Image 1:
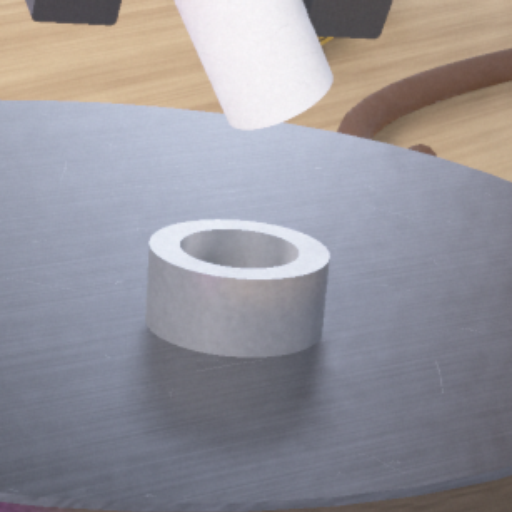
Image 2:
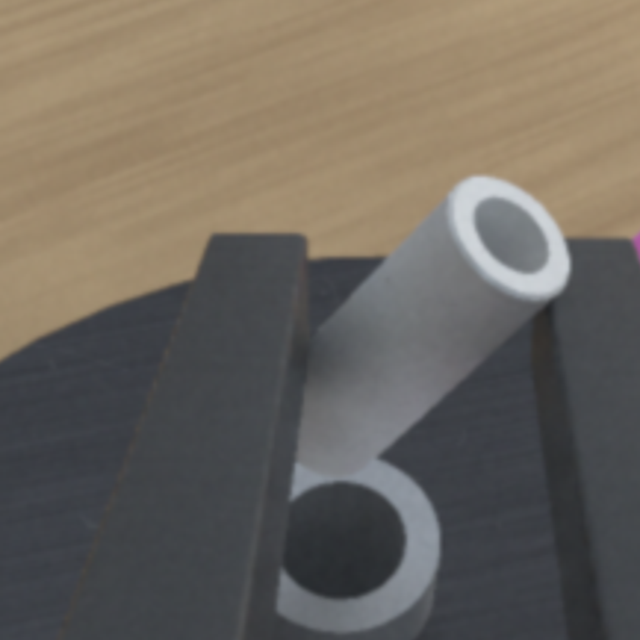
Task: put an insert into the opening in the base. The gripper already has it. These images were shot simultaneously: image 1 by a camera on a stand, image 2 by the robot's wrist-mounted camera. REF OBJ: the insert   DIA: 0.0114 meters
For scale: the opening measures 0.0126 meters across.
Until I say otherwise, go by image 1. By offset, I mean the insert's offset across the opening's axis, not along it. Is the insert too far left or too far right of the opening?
right
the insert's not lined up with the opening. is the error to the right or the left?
to the right
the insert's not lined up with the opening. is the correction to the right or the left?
to the left
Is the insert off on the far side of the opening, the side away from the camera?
No
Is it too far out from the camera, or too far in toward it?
Too far in toward the camera, 2 mm.
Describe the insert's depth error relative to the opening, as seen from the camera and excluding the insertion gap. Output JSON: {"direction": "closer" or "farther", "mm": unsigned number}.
{"direction": "closer", "mm": 2}
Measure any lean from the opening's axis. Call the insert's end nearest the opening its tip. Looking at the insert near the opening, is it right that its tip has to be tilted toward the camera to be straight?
Yes
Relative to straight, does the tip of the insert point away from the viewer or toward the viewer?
away
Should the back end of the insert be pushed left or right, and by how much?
Right, 26°
